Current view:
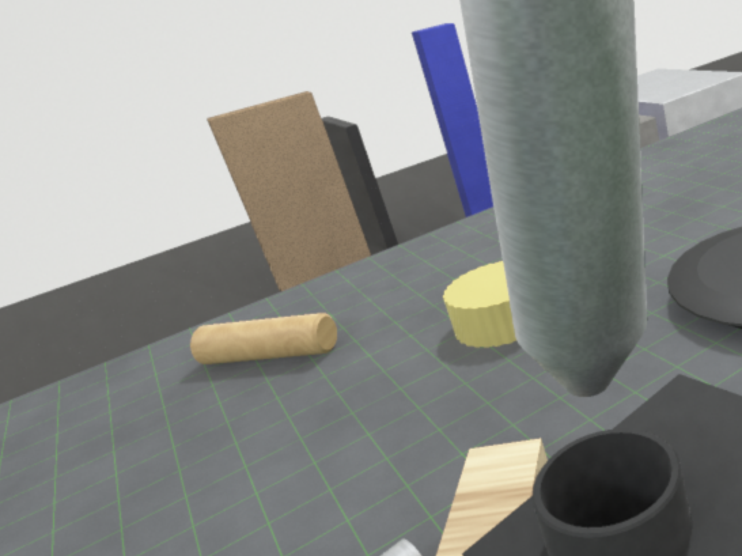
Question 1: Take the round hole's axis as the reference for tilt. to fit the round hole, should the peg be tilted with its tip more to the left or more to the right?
right
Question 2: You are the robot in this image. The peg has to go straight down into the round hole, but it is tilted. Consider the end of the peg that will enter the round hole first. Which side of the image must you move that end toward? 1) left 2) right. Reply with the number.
2
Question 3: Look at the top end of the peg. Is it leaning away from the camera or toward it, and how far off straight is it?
Toward the camera, 10 degrees
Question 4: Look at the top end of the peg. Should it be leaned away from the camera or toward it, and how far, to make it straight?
Away from the camera, 10 degrees
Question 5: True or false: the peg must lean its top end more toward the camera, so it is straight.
False
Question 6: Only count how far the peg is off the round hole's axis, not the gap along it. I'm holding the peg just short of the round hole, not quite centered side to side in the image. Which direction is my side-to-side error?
Rightward.
